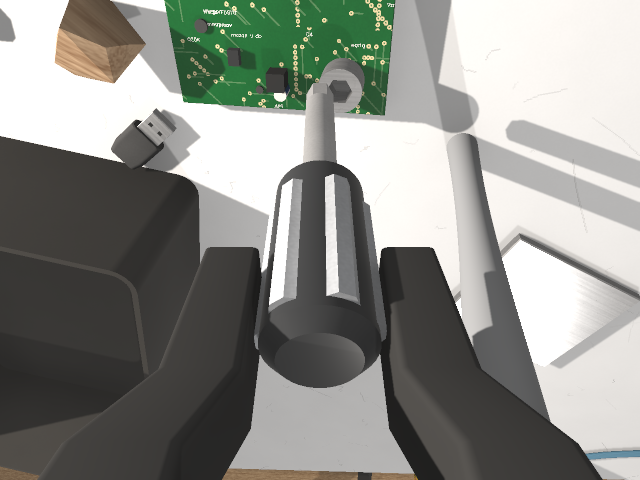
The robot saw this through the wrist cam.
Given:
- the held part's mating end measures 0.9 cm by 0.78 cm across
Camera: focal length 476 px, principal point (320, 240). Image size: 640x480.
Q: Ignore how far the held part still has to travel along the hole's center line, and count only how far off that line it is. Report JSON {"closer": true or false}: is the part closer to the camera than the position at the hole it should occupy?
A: {"closer": true}
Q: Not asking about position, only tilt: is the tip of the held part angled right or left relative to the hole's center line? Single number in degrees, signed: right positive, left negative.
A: -8
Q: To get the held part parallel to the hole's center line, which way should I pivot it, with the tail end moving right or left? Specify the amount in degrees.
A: left, 8°
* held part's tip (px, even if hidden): (319, 93)
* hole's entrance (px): (339, 91)
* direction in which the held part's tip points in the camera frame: [0.00, -0.64, 0.77]
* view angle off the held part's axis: 22°
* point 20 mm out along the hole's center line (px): (332, 115)
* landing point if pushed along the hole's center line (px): (325, 80)
